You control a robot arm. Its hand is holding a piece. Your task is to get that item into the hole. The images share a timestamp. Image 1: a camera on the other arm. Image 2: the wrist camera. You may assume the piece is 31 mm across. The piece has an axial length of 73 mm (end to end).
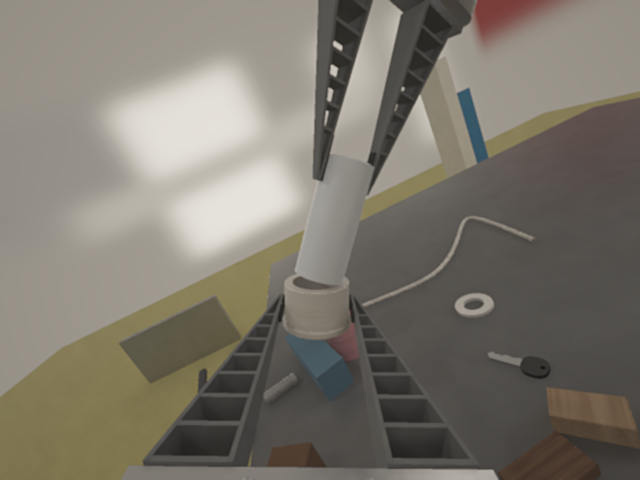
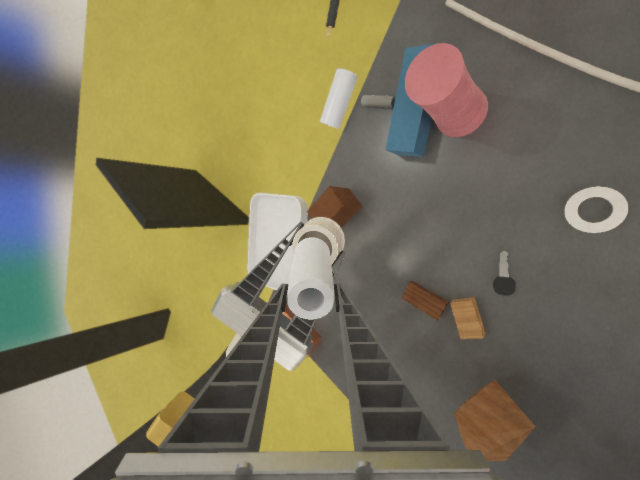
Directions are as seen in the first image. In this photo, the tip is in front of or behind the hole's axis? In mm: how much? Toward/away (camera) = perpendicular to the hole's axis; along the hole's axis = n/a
In front, 3.9 mm

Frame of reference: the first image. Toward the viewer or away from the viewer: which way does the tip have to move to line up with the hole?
Away

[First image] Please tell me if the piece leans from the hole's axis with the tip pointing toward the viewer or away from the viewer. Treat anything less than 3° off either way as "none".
Toward

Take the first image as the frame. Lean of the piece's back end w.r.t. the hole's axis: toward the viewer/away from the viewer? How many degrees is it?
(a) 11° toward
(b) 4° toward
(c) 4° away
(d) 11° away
c

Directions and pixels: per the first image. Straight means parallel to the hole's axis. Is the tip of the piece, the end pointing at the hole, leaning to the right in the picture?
No

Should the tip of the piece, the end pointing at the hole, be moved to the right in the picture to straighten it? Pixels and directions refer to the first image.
Yes
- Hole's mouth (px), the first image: [316, 281]
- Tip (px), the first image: [318, 275]
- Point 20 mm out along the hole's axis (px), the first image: [316, 251]
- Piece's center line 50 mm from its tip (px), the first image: [339, 198]
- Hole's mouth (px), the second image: [314, 248]
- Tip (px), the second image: [312, 254]
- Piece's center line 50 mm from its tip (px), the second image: [311, 282]
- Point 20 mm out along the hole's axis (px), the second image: [308, 255]
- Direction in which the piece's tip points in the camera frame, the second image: [-0.01, -0.35, 0.94]
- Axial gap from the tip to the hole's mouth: 4.8 mm
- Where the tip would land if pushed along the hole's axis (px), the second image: [313, 252]
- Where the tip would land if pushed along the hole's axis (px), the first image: [318, 283]

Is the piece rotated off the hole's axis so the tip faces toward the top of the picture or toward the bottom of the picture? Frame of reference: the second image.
Up

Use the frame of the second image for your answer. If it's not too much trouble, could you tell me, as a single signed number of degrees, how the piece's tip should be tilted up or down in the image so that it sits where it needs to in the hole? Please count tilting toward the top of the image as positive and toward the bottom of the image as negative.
-5°

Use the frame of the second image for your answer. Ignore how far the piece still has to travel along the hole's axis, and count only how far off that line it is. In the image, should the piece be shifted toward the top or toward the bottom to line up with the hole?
Toward the top

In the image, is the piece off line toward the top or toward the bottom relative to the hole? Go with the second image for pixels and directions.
Toward the bottom
